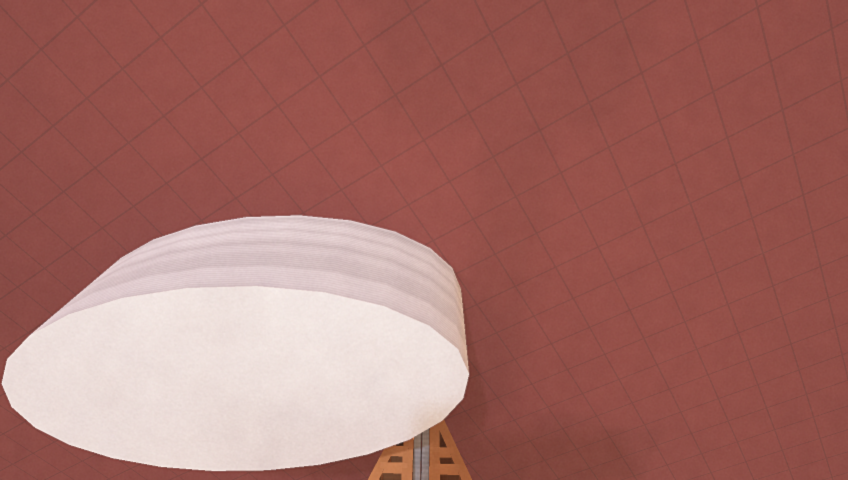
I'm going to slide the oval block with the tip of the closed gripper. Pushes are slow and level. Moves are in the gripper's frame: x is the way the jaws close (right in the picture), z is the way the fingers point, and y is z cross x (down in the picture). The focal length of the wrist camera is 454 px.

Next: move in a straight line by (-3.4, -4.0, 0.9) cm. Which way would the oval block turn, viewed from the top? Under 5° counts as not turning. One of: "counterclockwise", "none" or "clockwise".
counterclockwise

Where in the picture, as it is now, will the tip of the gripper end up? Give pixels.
(271, 299)

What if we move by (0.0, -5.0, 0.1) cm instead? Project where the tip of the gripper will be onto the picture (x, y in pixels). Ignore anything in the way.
(425, 300)

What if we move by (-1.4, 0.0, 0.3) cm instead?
(370, 419)
